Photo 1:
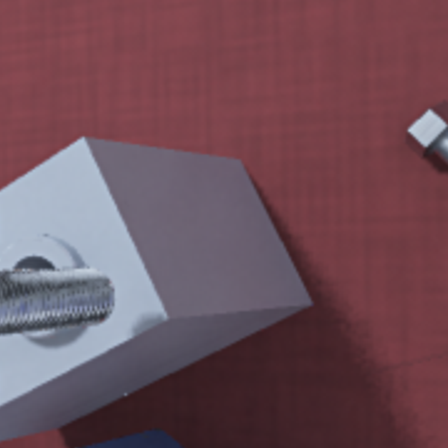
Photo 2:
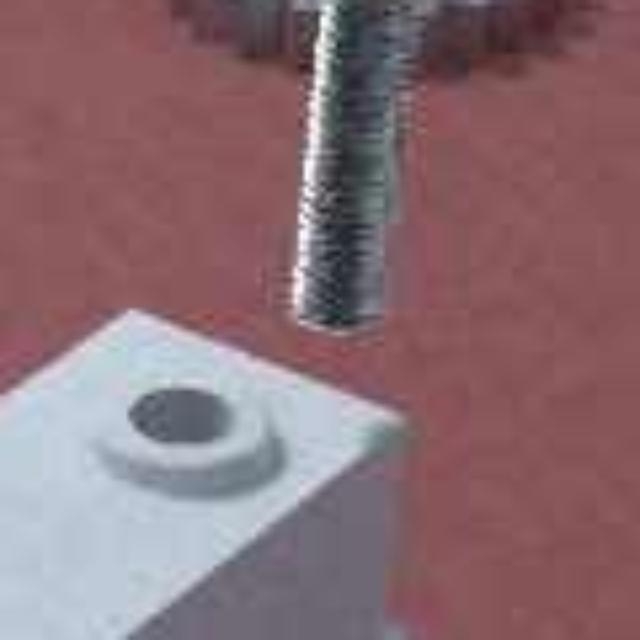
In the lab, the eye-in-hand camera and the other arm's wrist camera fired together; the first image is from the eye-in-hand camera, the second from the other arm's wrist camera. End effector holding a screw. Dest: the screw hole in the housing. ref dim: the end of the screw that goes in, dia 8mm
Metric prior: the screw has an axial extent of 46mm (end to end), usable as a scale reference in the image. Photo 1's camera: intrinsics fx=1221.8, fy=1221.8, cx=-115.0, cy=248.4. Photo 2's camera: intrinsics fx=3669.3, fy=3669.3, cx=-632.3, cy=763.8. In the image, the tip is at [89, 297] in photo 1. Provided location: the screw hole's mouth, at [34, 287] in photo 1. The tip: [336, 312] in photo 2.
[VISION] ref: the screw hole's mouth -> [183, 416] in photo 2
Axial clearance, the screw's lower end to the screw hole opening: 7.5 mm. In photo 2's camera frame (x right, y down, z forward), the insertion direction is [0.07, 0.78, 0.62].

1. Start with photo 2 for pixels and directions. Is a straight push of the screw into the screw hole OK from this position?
No. Shift the screw 0.0117 m left and 0.0062 m toward the camera. Then push it straight in.
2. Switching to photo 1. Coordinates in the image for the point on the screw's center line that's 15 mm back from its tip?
[30, 300]
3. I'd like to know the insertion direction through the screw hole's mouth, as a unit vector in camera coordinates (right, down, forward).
[0.62, 0.00, 0.78]
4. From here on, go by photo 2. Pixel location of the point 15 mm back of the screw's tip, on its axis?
[354, 154]
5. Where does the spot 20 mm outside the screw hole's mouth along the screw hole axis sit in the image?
[200, 210]
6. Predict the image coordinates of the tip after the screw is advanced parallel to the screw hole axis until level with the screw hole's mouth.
[327, 387]
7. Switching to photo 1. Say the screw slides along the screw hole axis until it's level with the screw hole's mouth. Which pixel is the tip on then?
[116, 295]
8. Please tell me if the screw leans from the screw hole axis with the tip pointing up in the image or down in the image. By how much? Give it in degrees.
0°
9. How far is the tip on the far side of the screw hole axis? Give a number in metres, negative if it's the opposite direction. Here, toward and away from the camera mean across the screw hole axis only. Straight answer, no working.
-0.0131
